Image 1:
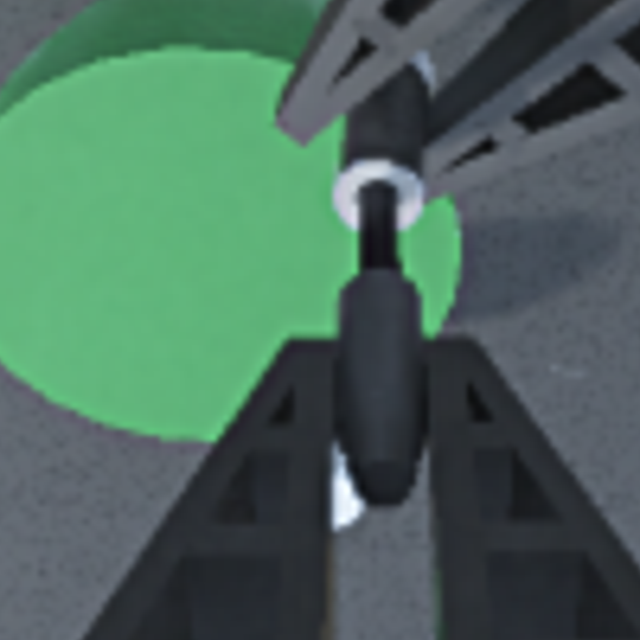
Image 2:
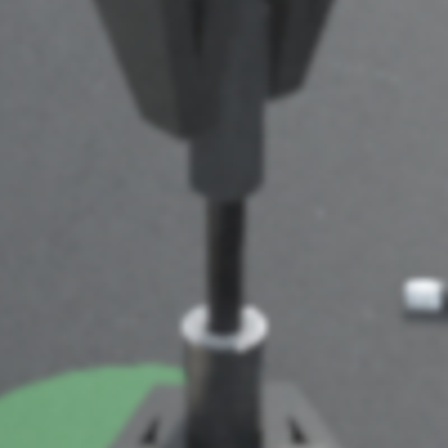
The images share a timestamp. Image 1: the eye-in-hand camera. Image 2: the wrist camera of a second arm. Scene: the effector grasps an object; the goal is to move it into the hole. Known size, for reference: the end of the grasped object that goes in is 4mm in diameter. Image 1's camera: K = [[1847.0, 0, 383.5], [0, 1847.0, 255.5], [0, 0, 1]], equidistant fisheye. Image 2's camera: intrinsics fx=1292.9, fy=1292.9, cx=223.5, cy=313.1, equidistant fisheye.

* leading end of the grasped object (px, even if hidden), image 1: (378,198)
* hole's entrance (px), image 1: (378,198)
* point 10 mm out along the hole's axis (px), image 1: (372,261)
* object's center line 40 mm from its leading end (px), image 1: (381,464)
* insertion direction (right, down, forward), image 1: [0.05, -0.59, 0.80]
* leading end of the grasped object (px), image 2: (224,325)
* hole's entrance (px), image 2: (223,326)
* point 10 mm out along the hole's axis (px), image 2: (223,243)
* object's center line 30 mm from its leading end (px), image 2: (226,70)
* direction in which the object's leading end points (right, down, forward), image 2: [0.00, 0.79, 0.62]
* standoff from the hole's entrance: 0 mm
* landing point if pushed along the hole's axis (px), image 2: (224,326)
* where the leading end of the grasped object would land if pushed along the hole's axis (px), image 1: (378,196)
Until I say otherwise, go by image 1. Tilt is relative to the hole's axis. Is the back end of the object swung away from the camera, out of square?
No
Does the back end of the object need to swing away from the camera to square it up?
Yes
